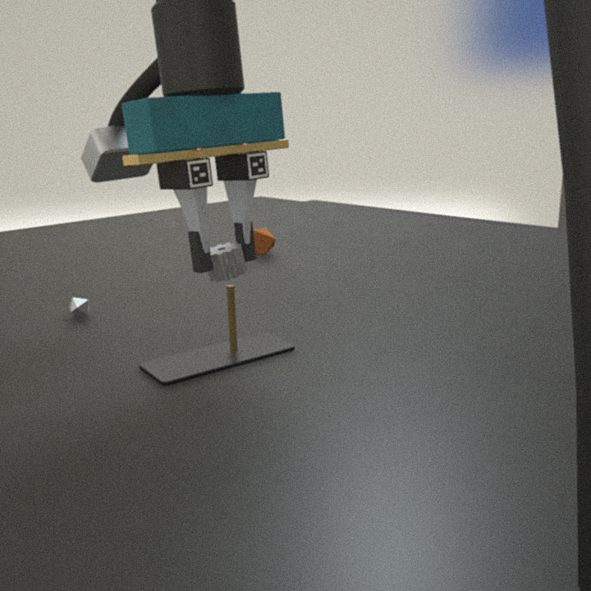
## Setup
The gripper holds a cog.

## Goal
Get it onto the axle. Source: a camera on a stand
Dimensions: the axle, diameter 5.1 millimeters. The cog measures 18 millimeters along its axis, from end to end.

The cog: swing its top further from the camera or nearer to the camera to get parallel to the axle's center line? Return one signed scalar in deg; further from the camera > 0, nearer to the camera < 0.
3
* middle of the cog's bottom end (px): (228, 274)
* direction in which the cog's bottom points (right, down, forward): [0.21, 0.91, 0.35]
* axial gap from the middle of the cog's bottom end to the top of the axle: 6.6 mm
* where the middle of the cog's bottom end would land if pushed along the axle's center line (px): (229, 284)
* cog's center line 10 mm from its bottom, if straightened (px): (227, 260)
